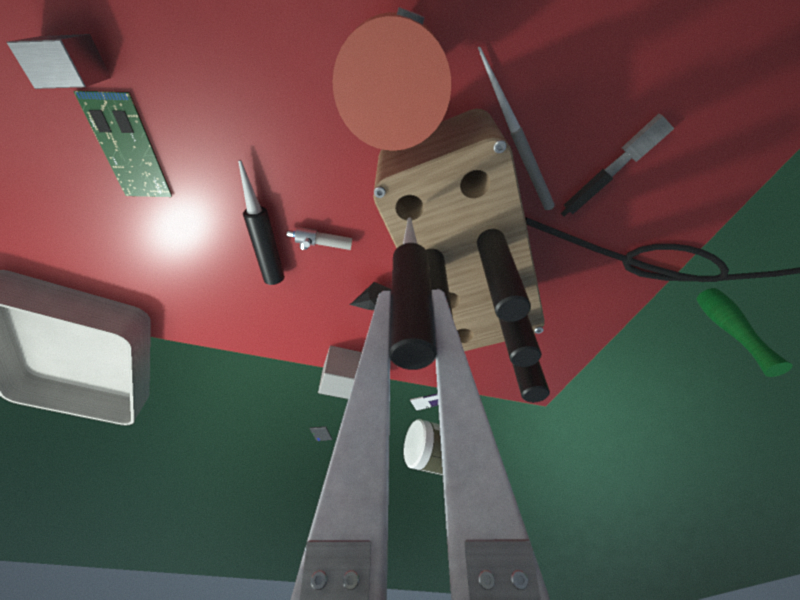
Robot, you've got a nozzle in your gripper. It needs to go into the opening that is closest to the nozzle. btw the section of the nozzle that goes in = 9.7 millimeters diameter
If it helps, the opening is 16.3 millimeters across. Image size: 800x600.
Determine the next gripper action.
It's lined up and straight, so push it straight in.
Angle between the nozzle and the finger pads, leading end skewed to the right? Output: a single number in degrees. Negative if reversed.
0
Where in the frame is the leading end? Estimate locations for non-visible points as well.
(409, 219)
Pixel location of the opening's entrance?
(409, 208)
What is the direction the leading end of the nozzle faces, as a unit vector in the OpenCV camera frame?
[0.01, -0.66, 0.75]
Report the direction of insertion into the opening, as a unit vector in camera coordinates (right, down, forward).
[0.01, -0.66, 0.75]
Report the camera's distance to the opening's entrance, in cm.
21.5 cm
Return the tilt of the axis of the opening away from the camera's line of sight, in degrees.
27°
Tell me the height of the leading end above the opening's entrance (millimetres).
8.9 mm
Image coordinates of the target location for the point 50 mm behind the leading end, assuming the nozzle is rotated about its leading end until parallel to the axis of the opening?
(410, 274)
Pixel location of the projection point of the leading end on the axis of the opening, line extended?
(409, 215)
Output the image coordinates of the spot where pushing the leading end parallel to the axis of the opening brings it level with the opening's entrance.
(409, 211)
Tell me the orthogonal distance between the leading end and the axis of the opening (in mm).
2.1 mm
